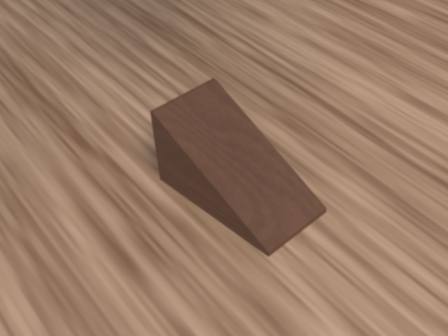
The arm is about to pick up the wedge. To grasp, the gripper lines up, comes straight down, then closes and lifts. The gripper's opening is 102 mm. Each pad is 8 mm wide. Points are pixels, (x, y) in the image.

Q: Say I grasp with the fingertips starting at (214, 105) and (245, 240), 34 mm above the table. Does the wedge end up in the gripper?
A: No
